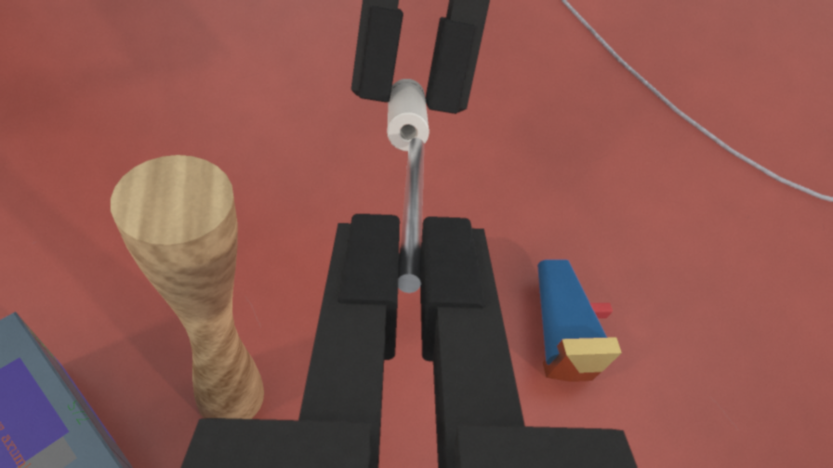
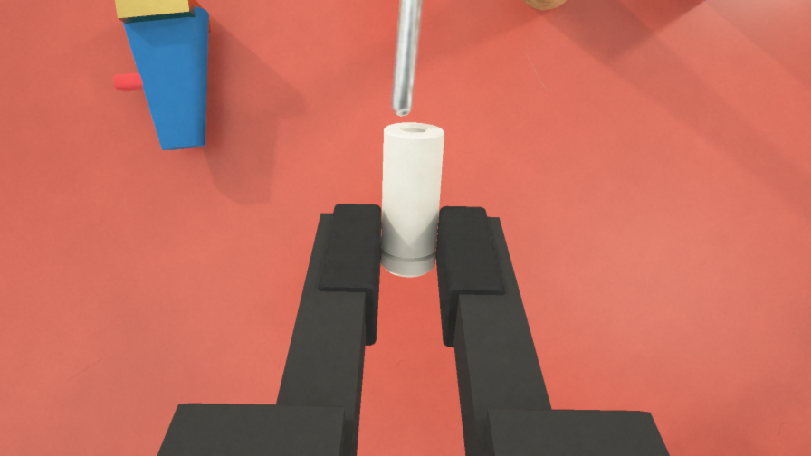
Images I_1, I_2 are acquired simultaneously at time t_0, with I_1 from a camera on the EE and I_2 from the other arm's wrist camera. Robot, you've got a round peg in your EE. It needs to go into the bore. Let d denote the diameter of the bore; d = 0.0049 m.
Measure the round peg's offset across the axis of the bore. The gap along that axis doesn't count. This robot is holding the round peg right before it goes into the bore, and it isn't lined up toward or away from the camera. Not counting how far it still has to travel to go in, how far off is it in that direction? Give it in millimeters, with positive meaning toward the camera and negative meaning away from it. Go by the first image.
-2.2 mm
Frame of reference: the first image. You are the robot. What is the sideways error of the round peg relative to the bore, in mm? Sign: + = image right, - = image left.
+2.3 mm
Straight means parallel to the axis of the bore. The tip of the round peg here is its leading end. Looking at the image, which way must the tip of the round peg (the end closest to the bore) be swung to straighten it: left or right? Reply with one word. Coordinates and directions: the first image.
left
